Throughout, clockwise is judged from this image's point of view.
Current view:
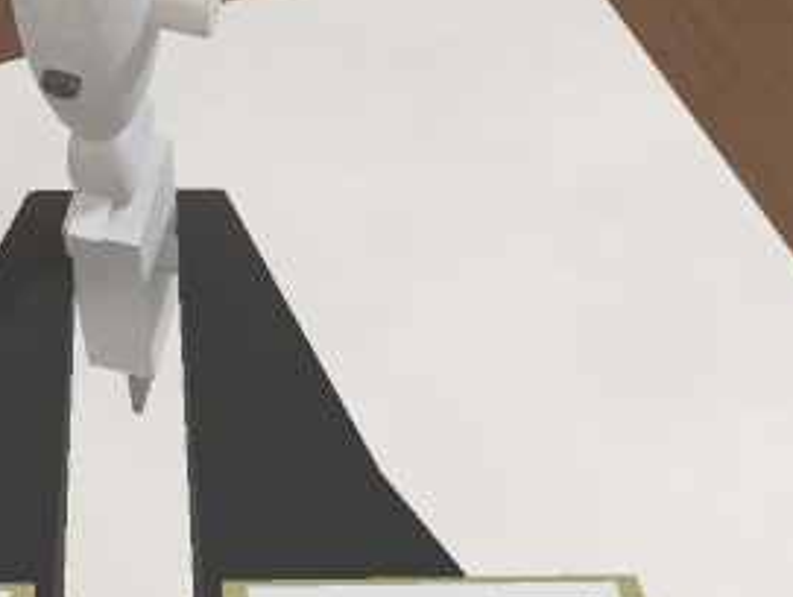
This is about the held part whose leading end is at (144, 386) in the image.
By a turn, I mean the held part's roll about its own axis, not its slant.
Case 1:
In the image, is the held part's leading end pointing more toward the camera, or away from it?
Away
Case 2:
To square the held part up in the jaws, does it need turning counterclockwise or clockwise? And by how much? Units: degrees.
Counterclockwise, 16 degrees
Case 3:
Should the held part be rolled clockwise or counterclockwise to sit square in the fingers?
Counterclockwise
